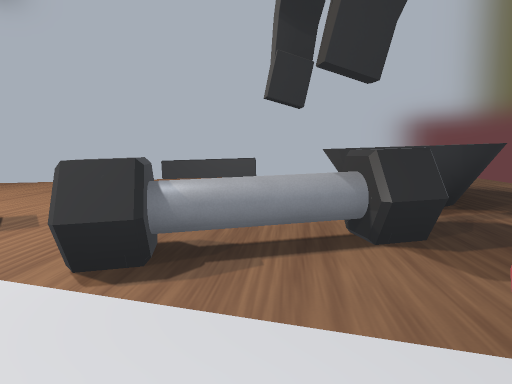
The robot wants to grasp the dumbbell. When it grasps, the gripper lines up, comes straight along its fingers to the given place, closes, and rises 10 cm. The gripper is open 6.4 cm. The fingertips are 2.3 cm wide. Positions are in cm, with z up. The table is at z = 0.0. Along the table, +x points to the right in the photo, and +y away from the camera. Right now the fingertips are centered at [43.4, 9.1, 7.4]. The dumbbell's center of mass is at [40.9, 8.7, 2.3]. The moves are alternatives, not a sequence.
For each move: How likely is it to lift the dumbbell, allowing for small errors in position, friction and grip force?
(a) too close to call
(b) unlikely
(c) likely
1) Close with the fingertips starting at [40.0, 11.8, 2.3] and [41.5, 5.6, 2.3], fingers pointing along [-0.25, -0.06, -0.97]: c
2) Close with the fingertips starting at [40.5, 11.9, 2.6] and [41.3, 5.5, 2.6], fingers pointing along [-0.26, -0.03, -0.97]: a
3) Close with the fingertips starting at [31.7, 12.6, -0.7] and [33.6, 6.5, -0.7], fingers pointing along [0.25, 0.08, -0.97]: b
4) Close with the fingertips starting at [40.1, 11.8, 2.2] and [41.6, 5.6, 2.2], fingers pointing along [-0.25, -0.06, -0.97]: c
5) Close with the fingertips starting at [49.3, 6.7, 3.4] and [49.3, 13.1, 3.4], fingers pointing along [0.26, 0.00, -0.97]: b
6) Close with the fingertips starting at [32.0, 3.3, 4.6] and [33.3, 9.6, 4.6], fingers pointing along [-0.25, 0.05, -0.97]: b
